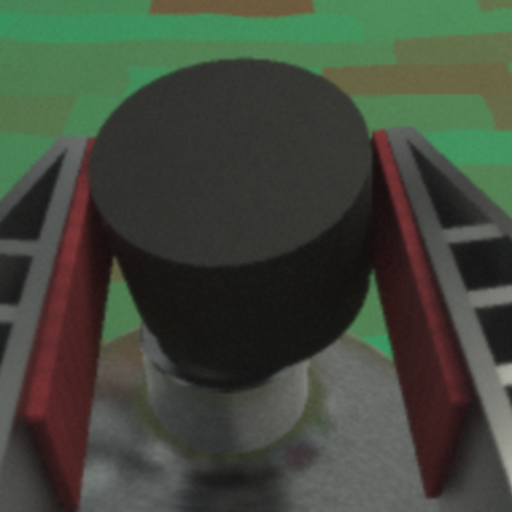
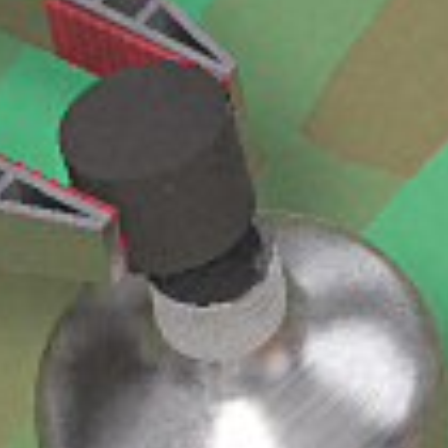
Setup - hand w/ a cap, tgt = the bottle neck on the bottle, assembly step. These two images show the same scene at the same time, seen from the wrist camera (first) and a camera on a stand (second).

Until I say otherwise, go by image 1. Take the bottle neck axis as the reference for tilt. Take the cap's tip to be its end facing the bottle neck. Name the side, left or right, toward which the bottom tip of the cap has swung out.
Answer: right
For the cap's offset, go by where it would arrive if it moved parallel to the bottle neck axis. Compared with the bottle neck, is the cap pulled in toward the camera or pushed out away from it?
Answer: Pulled in
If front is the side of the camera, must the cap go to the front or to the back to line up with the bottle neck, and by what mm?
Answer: To the back, 2.3 mm.
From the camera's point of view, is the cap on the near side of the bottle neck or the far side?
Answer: The near side.
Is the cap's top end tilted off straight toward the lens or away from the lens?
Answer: Toward the lens, 10.5 degrees.
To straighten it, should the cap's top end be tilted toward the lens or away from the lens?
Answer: Away from the lens, 10.5 degrees.
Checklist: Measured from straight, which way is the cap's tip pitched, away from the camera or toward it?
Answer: The tip is pitched 10.5° away from the camera.
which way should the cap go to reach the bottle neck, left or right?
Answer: left
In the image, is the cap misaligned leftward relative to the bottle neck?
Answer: No
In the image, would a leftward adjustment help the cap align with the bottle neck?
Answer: Yes
